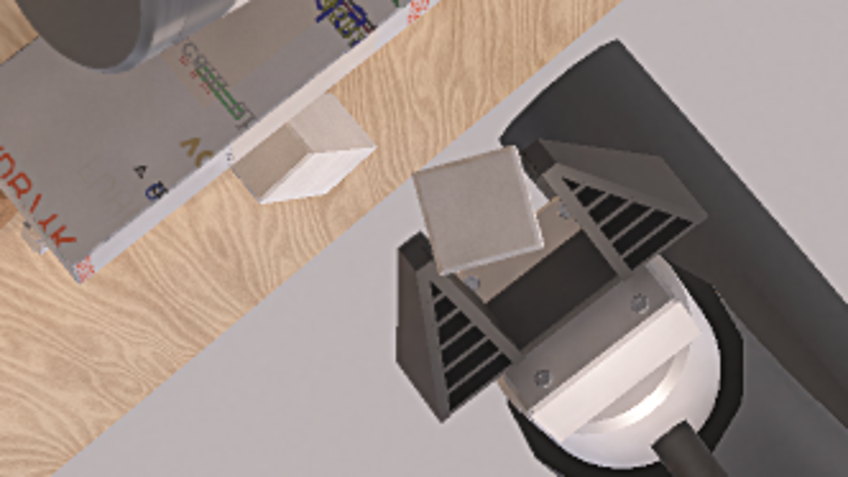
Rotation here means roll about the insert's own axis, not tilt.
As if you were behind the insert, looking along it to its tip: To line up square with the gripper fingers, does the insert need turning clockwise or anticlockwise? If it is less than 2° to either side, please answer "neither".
clockwise
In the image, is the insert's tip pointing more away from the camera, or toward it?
toward
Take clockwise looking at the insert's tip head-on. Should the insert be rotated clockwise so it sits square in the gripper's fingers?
no
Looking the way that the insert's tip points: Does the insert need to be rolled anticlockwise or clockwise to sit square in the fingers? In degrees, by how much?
23° clockwise
